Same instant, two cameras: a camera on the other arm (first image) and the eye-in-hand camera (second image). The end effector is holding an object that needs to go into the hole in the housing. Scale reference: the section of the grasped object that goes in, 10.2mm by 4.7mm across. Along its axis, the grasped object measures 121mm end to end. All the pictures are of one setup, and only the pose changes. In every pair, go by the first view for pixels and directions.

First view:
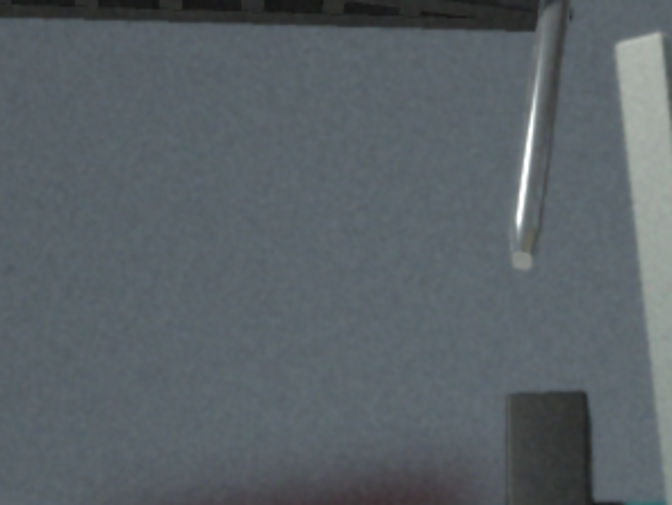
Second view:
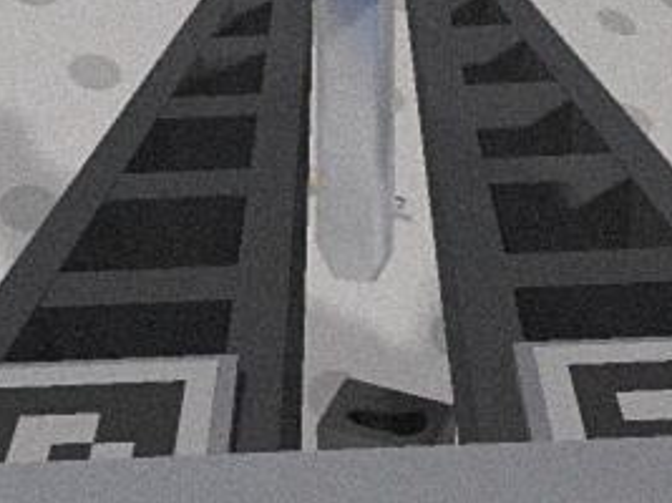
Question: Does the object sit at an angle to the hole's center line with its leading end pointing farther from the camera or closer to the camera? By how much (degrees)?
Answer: 1° closer

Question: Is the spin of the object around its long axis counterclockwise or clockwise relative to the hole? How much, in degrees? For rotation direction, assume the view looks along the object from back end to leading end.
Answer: 5° counterclockwise

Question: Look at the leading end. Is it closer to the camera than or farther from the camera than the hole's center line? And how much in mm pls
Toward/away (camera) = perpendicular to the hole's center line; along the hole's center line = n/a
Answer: 2.5 mm farther

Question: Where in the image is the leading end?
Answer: (522, 260)

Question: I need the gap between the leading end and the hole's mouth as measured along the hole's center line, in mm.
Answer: 23.7

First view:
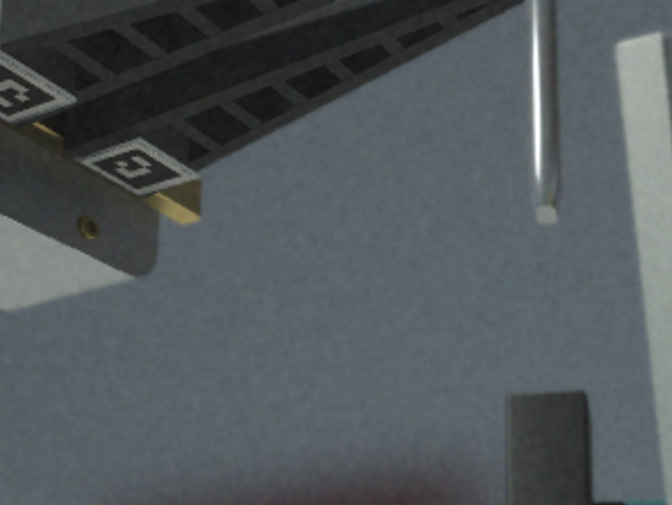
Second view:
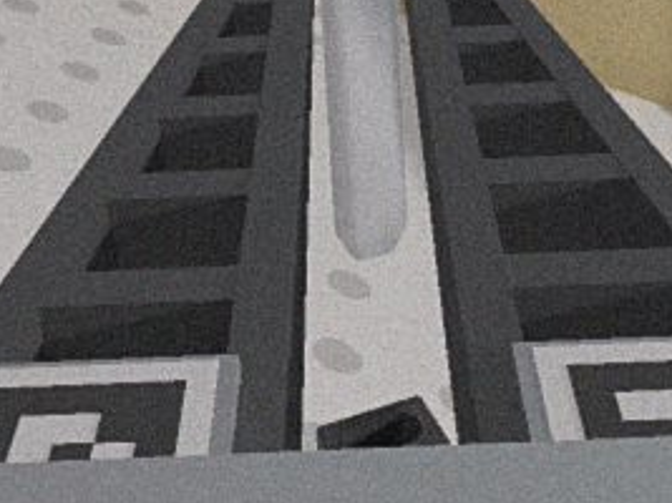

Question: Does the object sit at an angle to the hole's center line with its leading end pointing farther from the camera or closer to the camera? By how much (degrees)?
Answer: 0°

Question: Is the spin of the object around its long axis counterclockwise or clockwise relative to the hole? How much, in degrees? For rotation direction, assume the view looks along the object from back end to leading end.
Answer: 0°

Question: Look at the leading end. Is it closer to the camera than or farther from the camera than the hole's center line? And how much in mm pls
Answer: 0.0 mm

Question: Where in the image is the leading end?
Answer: (546, 215)

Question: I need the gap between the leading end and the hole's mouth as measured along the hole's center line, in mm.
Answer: 29.7

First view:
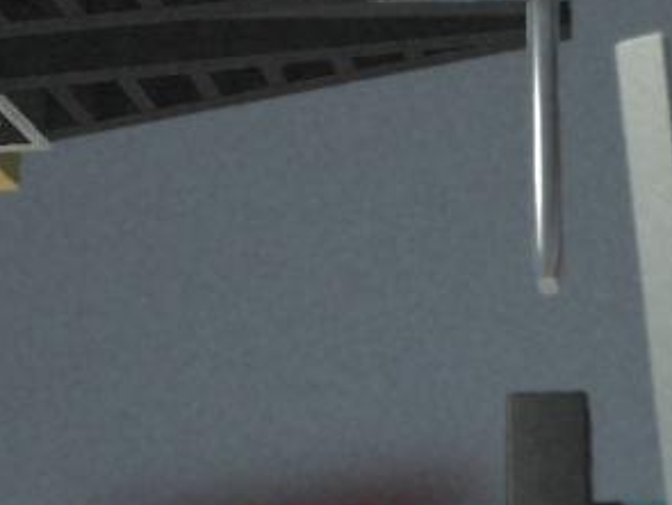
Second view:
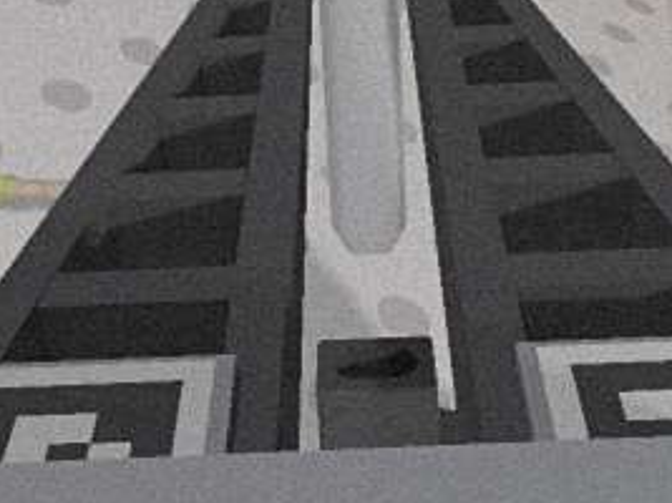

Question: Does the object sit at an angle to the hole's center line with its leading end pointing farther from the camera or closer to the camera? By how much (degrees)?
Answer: 0°

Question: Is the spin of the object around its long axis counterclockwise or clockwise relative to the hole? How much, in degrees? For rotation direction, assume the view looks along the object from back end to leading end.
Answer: 0°

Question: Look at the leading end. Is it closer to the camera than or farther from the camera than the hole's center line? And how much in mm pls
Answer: 0.0 mm

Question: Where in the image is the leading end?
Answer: (548, 286)

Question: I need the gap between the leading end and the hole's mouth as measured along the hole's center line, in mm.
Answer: 18.6

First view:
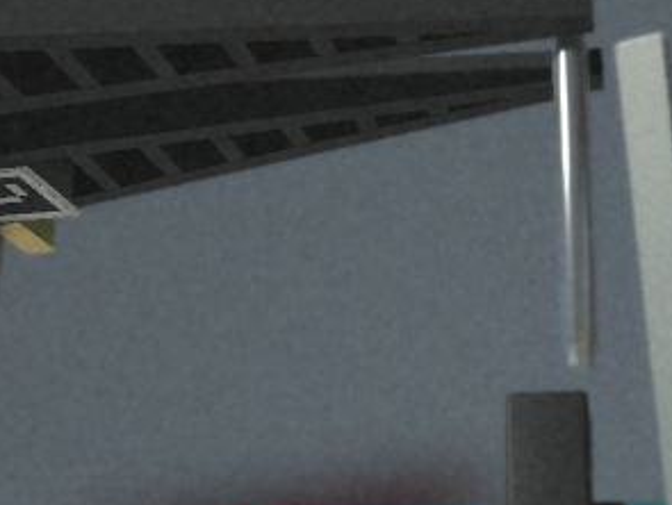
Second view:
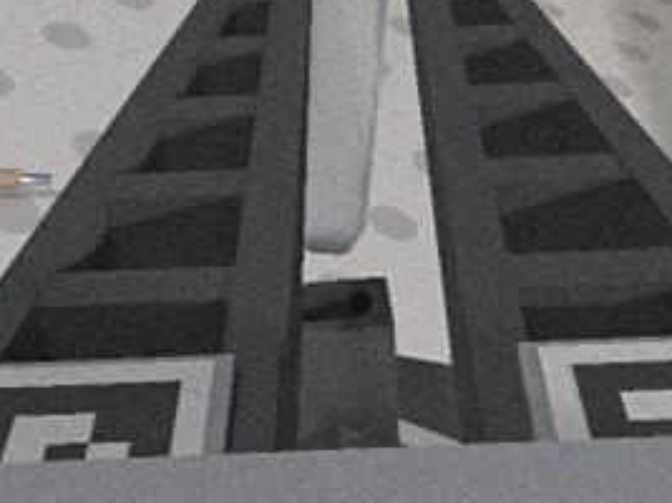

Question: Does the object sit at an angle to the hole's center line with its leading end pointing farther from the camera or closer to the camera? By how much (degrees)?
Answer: 7° farther

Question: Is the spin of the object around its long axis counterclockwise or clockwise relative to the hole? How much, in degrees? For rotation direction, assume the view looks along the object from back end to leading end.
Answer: 5° clockwise

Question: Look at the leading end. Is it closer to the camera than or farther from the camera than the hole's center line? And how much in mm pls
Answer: 0.7 mm closer

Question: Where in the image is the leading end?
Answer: (581, 369)

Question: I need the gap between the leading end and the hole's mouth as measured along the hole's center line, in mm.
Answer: 5.6

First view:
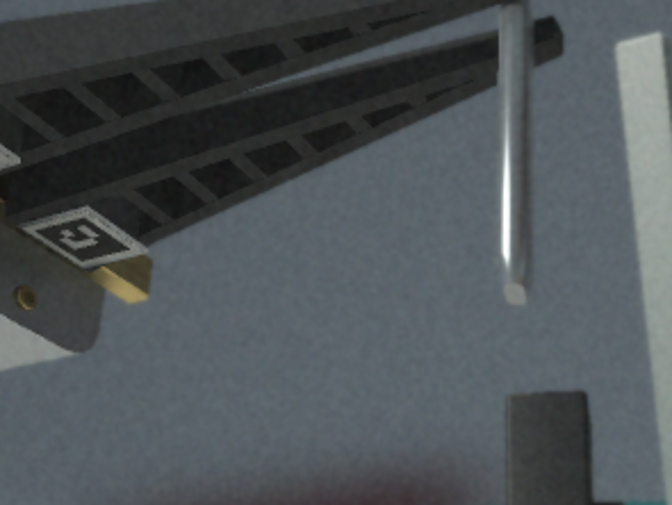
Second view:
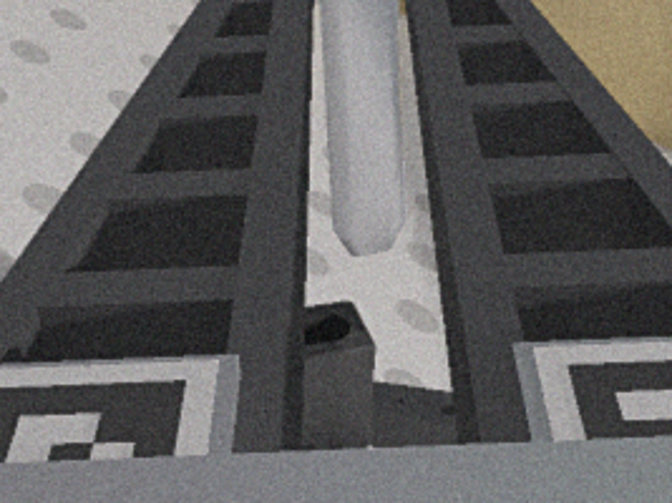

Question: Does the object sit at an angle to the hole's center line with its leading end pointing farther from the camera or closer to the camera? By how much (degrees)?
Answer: 6° closer

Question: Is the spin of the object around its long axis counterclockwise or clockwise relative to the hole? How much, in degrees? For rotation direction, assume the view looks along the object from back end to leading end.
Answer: 1° clockwise

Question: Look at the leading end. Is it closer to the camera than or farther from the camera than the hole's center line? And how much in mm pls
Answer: 6.3 mm closer

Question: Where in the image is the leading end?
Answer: (515, 294)

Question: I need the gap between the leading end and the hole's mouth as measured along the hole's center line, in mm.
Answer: 14.7

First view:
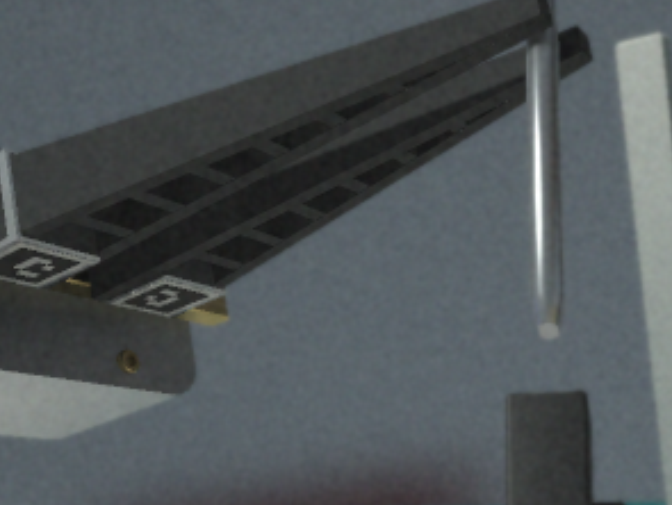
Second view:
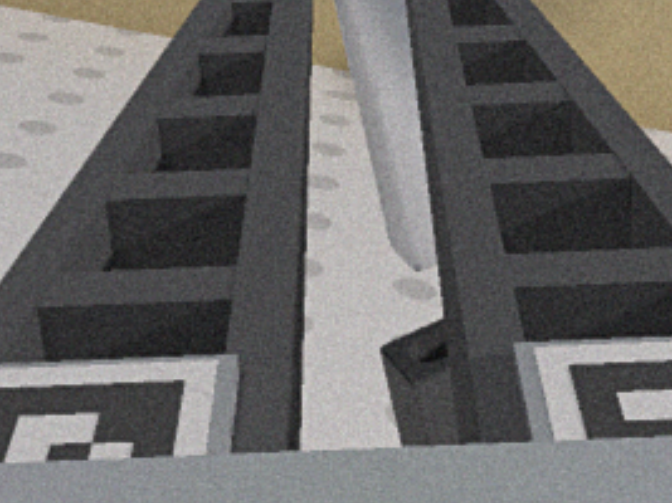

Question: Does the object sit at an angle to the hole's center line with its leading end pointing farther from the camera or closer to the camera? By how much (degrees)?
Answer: 1° closer

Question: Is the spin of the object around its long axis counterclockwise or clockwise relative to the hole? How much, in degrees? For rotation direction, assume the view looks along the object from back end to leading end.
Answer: 0°

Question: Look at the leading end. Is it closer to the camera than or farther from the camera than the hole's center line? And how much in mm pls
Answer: 0.1 mm farther

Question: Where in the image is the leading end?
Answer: (548, 331)

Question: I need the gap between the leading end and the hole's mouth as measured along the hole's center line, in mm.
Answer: 11.7
